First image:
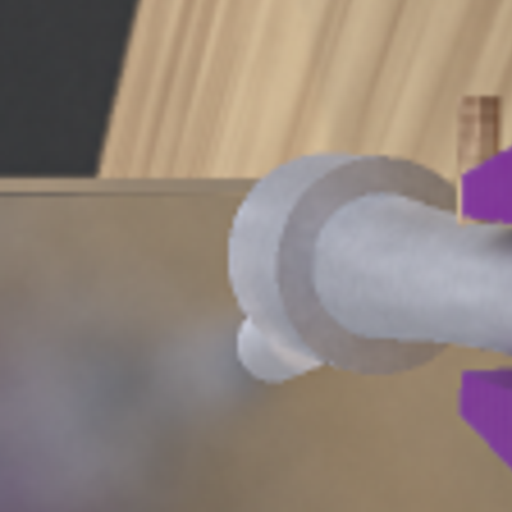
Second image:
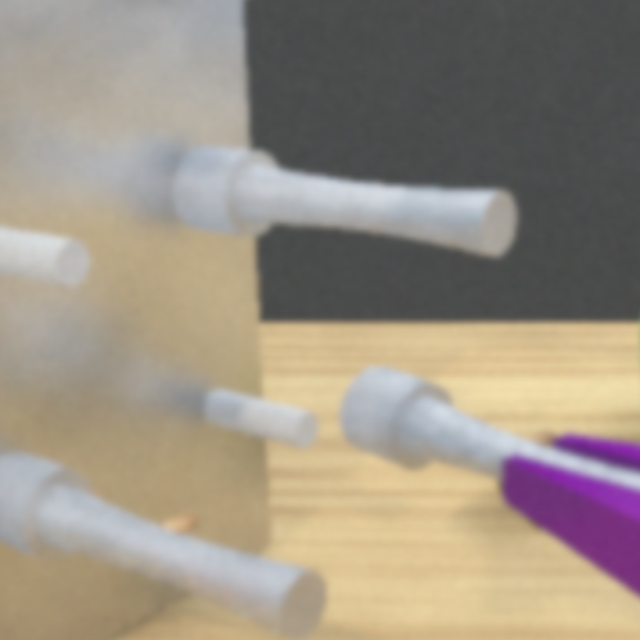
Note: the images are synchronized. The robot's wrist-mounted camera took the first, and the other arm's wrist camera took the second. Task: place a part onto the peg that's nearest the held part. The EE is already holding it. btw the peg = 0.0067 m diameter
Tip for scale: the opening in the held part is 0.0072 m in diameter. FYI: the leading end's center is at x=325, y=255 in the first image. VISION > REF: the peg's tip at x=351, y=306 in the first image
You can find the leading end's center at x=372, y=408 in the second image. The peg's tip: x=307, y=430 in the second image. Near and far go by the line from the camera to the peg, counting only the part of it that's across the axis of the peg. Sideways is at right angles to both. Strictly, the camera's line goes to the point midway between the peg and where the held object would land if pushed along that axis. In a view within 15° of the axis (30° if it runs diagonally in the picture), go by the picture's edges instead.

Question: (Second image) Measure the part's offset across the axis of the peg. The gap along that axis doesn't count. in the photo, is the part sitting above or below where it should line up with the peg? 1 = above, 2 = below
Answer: 1
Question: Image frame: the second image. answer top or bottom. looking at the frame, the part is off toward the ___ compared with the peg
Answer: top
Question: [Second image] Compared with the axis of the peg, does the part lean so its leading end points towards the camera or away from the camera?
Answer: away
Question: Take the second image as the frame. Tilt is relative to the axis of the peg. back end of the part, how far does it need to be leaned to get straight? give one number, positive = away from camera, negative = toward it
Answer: +12°
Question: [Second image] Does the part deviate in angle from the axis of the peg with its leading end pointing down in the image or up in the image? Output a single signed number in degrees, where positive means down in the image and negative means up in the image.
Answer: -6
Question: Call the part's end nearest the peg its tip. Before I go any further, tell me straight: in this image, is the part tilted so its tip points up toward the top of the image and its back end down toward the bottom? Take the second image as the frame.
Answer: Yes
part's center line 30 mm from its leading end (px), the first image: x=470, y=283
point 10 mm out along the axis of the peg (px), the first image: x=391, y=287
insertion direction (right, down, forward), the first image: [-0.39, 0.22, 0.90]
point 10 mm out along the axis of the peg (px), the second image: x=351, y=441
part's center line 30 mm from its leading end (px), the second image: x=494, y=454
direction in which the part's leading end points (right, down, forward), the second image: [-0.64, -0.18, 0.75]
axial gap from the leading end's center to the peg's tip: 13.6 mm
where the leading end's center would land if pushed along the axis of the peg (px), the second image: x=312, y=394
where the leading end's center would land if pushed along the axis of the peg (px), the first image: x=274, y=284
